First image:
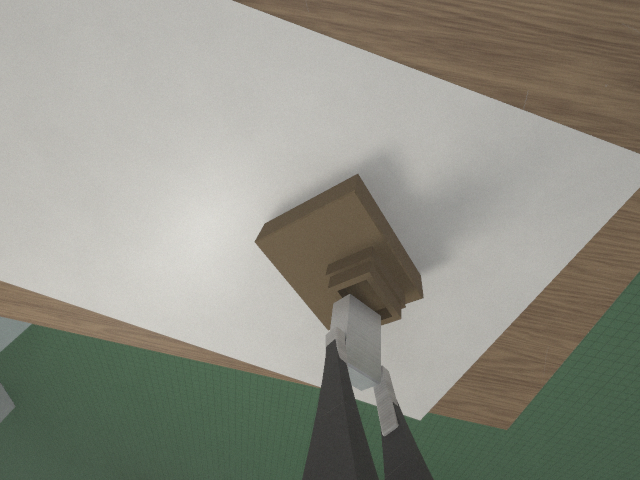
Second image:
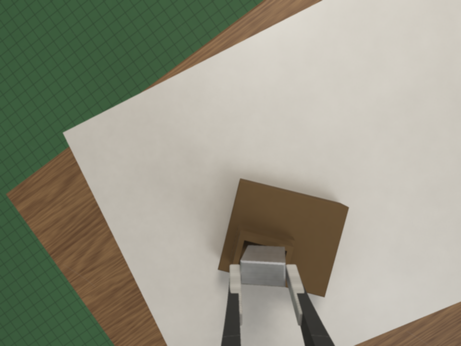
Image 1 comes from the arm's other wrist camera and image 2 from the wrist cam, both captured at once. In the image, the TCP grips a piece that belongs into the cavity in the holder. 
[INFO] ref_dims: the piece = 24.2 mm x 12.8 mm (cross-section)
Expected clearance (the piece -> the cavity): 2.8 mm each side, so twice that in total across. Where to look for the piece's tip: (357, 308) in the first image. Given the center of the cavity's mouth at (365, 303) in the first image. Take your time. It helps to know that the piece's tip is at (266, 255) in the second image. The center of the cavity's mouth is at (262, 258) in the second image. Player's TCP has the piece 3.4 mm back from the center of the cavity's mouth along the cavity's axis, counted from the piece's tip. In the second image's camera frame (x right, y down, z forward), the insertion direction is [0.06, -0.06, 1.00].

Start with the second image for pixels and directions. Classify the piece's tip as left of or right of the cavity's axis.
right
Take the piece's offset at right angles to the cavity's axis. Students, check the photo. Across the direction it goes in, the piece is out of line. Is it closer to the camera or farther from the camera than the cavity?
Closer
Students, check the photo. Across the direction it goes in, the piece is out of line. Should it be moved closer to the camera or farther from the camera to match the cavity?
Farther
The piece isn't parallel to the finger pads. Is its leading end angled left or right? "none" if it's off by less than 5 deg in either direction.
right
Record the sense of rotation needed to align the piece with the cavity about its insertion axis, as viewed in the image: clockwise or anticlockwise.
clockwise
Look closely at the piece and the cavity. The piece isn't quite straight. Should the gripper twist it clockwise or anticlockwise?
clockwise
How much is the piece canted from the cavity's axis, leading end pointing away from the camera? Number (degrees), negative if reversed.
5
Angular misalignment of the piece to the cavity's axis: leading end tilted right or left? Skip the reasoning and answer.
right
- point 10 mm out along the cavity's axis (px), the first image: (364, 316)
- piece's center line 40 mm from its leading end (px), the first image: (353, 376)
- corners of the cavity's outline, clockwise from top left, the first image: (337, 291), (366, 279), (392, 316), (363, 326)
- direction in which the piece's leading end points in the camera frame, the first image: [0.13, -0.65, 0.75]
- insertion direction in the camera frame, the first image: [0.16, -0.54, 0.82]
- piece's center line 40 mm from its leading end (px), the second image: (262, 273)
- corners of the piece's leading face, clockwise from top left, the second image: (249, 246), (283, 247), (283, 264), (249, 262)
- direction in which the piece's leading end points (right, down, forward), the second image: [0.17, 0.02, 0.99]
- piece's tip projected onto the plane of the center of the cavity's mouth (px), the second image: (265, 253)
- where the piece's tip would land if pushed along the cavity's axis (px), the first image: (357, 304)
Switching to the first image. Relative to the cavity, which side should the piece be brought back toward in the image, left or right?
Right
